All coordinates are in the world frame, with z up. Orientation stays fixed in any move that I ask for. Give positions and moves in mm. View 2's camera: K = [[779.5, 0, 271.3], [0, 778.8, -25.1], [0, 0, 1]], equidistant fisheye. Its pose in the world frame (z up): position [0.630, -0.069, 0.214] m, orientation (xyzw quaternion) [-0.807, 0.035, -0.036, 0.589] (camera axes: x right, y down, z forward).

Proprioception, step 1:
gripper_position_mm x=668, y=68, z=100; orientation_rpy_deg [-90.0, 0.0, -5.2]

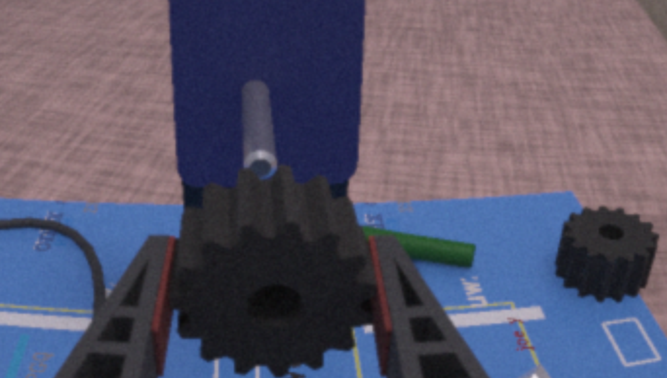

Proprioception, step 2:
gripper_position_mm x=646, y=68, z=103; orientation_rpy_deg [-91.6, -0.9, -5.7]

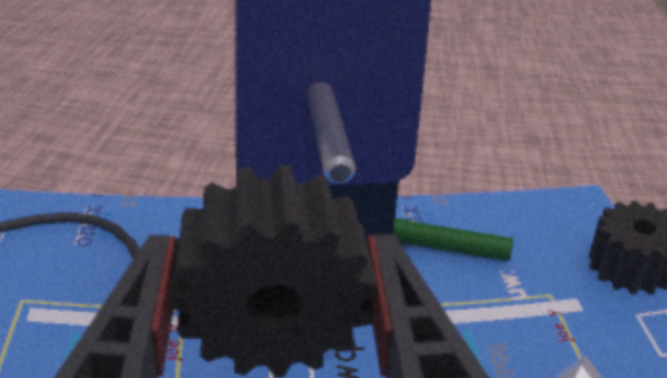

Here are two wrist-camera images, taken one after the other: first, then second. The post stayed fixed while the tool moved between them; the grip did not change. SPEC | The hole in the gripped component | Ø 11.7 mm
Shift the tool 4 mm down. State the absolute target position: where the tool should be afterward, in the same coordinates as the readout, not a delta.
x=646, y=68, z=99
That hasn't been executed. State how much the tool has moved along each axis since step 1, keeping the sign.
x=-22, y=0, z=3
